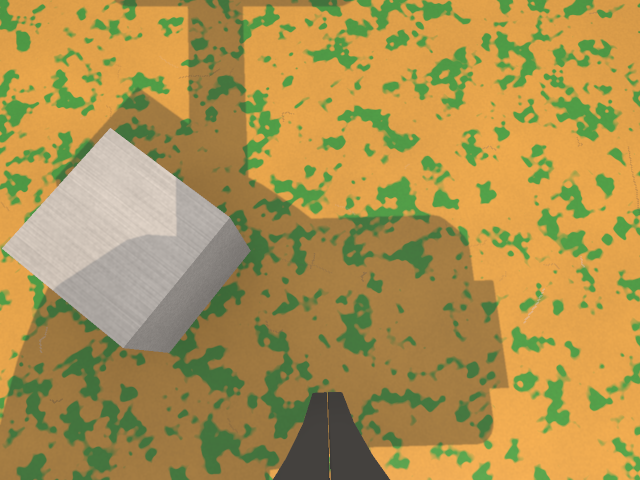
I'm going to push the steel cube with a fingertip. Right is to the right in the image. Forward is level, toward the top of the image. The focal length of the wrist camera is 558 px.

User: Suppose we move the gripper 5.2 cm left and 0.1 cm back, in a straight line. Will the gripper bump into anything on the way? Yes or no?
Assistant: No
